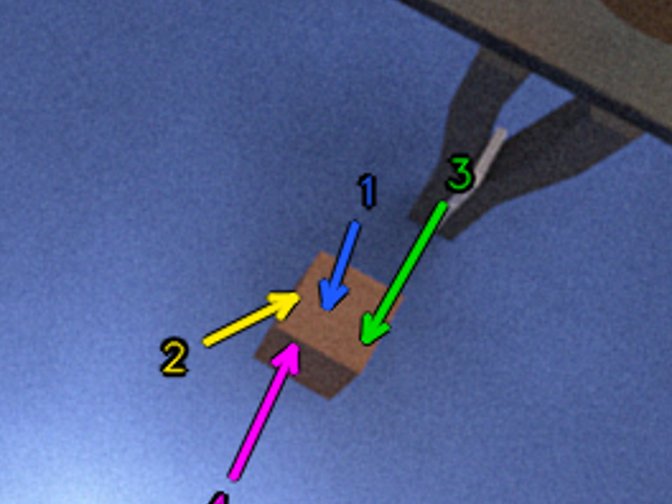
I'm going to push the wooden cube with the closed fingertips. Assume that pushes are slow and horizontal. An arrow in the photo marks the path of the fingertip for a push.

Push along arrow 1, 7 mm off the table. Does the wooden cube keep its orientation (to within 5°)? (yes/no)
yes
